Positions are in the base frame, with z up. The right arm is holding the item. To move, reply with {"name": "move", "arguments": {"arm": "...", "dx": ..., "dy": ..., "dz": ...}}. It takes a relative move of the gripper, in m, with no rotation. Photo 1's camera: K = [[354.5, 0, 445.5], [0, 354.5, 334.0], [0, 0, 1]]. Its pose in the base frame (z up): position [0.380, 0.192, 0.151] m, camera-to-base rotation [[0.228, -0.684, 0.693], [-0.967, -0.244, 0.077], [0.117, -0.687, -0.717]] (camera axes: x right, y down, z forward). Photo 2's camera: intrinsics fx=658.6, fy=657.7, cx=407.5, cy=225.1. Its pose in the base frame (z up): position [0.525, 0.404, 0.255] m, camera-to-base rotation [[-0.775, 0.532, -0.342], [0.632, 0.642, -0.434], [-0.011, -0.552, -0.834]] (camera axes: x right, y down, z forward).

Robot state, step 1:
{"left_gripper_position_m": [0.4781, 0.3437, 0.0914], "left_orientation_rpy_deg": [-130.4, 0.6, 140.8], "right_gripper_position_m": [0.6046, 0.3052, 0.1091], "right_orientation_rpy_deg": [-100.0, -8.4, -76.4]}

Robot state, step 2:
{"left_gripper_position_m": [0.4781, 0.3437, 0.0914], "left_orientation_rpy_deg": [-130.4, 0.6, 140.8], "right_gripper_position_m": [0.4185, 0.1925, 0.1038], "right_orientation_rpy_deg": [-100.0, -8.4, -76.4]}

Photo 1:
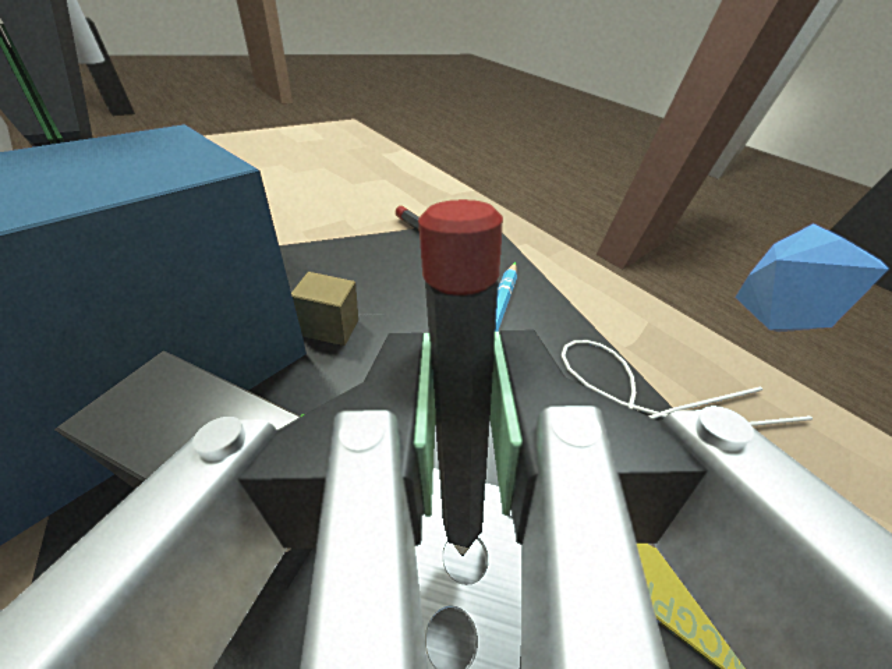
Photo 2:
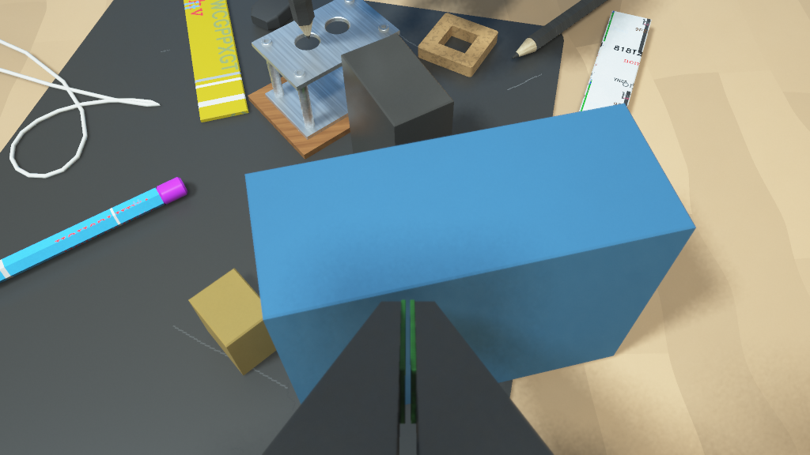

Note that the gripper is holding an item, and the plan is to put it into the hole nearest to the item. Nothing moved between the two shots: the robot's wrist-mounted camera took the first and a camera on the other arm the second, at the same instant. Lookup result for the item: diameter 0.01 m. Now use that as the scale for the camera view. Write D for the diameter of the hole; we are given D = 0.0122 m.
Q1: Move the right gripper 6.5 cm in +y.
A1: {"name": "move", "arguments": {"arm": "right", "dx": 0.0000, "dy": 0.0650, "dz": 0.0000}}
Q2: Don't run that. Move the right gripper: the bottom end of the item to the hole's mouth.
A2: {"name": "move", "arguments": {"arm": "right", "dx": 0.0003, "dy": -0.0012, "dz": -0.0024}}
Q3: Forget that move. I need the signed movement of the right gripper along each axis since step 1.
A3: [-0.1861, -0.1127, -0.0053]
